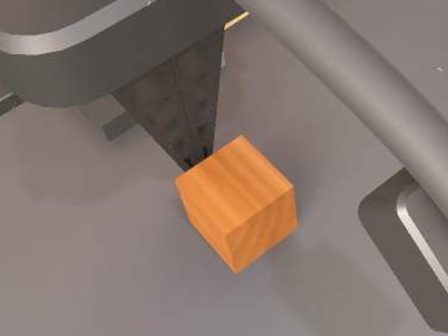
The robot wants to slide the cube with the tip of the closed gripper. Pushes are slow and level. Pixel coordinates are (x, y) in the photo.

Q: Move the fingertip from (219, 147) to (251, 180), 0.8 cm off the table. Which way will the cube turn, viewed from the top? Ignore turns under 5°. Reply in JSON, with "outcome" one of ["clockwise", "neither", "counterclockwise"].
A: {"outcome": "clockwise"}
